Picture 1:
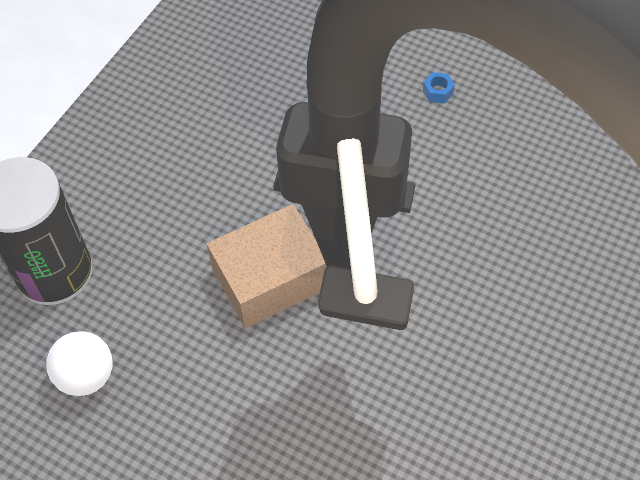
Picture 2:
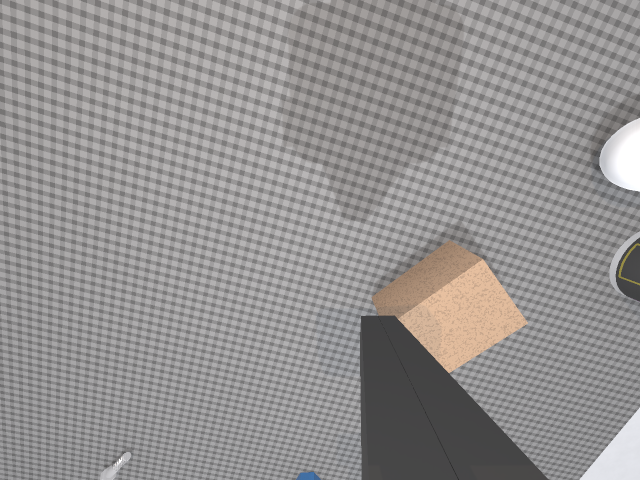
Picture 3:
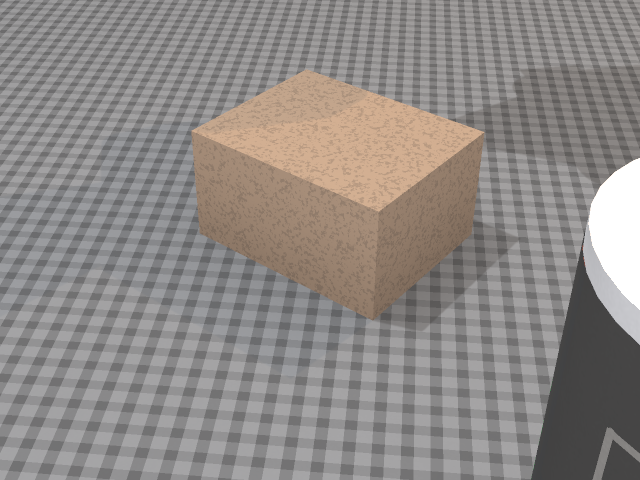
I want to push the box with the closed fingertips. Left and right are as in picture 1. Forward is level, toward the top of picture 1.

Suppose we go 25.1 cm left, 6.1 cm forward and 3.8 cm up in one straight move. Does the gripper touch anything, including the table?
No.
